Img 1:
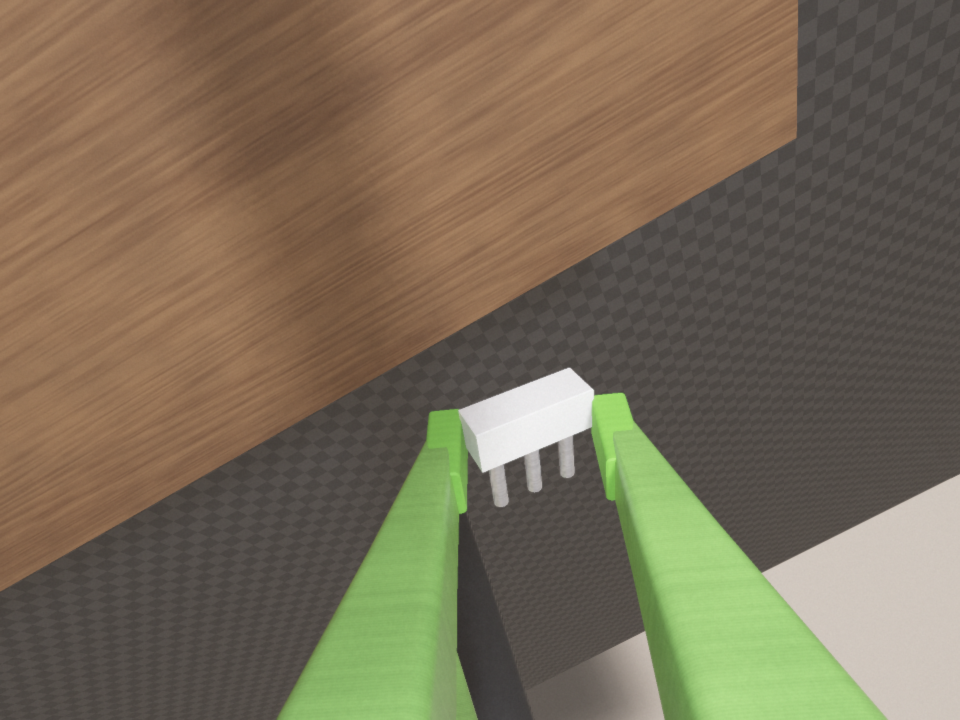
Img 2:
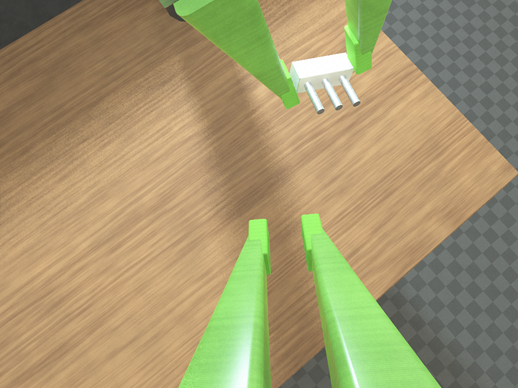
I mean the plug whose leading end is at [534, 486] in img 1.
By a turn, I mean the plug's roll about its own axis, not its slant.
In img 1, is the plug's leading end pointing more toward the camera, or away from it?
Away
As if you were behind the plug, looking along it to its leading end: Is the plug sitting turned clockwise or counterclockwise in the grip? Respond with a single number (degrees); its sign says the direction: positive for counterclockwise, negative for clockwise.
24
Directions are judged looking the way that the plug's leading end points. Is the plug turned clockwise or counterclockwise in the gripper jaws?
Counterclockwise
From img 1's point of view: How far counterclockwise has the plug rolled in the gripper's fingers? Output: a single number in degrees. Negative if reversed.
24
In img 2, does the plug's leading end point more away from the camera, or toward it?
Toward
